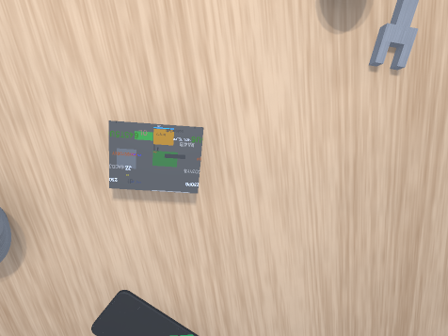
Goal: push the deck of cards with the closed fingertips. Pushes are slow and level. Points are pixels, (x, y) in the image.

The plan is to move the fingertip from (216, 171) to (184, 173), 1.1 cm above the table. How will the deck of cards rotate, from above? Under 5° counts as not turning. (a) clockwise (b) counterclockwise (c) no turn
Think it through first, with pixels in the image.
In the image, it goes mostly left.
The center of mass is at (155, 158).
The push's line passes below the center of mass.
Pushing left, below the center of mass, turns it clockwise.
Answer: a
